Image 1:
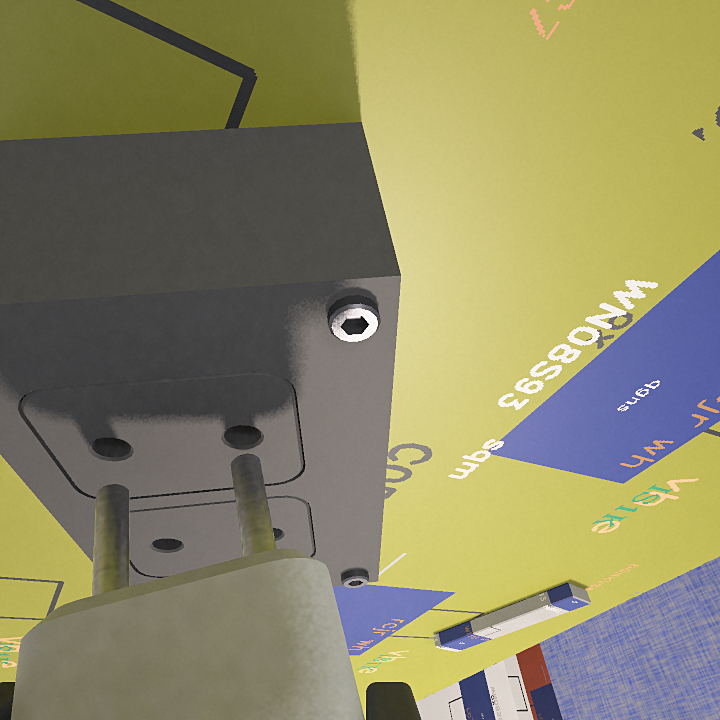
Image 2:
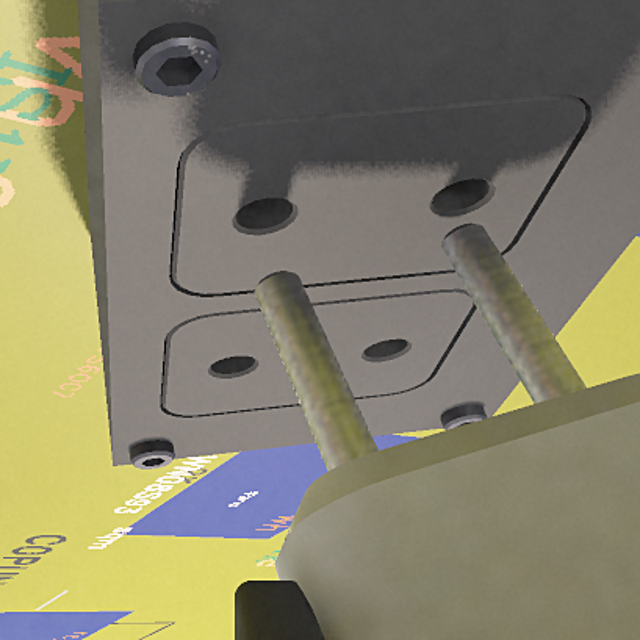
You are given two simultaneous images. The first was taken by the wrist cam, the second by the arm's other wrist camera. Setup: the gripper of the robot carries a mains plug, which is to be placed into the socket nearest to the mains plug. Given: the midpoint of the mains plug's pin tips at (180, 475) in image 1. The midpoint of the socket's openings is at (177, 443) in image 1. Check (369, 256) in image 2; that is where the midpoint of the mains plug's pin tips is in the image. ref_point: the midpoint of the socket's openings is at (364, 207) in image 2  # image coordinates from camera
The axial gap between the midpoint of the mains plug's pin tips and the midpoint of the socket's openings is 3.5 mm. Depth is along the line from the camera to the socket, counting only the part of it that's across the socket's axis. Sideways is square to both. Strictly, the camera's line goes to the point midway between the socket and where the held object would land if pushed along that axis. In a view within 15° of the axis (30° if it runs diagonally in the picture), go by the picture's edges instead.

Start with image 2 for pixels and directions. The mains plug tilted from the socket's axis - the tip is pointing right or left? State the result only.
Left
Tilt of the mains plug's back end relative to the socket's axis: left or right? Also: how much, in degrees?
Right, 9°
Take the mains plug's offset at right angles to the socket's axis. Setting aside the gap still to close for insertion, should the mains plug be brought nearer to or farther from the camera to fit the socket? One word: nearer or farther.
nearer
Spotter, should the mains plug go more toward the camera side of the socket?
Yes
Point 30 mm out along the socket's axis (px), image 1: (149, 669)
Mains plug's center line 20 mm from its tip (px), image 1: (190, 612)
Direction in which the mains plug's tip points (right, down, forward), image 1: [-0.27, -0.71, 0.65]
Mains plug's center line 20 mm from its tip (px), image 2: (482, 471)
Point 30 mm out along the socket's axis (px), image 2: (487, 561)
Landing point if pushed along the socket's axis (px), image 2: (358, 225)
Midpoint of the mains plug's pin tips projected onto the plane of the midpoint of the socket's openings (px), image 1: (182, 455)
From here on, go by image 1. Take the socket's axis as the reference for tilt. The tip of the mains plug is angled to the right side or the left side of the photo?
It is angled to the left side.
